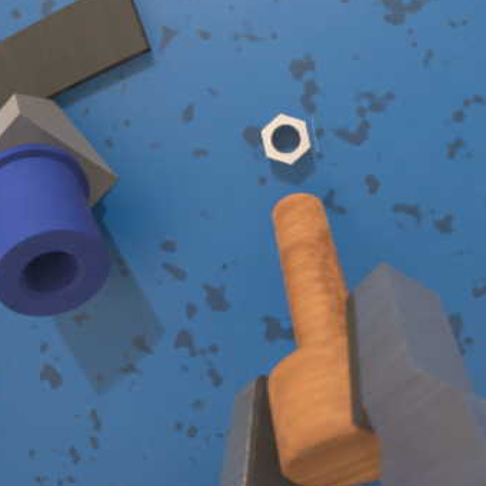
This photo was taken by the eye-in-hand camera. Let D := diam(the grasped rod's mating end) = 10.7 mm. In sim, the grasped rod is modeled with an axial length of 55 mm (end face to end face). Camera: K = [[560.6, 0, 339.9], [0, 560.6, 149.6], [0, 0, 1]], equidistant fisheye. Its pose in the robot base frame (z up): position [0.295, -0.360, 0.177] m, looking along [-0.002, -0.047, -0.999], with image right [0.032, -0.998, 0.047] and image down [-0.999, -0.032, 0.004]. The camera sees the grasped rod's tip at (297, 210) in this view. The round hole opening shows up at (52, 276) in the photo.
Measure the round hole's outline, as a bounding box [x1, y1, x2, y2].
[24, 254, 80, 296]
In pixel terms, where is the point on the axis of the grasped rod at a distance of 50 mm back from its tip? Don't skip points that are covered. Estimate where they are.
(351, 430)
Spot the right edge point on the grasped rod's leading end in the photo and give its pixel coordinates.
(317, 204)
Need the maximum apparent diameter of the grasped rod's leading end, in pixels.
42 px
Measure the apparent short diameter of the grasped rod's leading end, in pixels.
31 px
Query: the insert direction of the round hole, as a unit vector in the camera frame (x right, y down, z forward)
[-0.56, -0.58, 0.59]
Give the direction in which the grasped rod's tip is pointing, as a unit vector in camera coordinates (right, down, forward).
[-0.21, -0.58, 0.79]
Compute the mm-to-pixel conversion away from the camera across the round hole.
3.6
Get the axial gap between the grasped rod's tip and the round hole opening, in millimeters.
8.1 mm
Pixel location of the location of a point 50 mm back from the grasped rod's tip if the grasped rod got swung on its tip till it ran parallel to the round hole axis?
(457, 398)
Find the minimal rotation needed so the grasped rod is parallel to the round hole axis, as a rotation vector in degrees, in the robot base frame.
[19, -6, 12]
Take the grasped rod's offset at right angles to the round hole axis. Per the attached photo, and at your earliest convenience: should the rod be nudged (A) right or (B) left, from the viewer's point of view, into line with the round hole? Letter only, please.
B
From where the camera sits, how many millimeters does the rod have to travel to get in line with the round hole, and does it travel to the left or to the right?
49.8 mm, to the left
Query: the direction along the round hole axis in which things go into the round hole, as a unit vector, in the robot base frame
[0.56, 0.55, -0.62]
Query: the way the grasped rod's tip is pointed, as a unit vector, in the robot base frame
[0.57, 0.19, -0.80]
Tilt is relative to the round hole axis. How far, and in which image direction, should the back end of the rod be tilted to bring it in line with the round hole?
21° to the right
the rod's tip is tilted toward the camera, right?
no
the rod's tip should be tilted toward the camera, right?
yes
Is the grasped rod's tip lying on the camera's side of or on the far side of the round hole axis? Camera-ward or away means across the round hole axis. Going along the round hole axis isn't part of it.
Far side
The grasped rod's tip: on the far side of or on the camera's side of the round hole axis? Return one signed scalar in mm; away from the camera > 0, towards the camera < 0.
10.0
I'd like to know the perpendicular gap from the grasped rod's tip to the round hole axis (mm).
50.8 mm
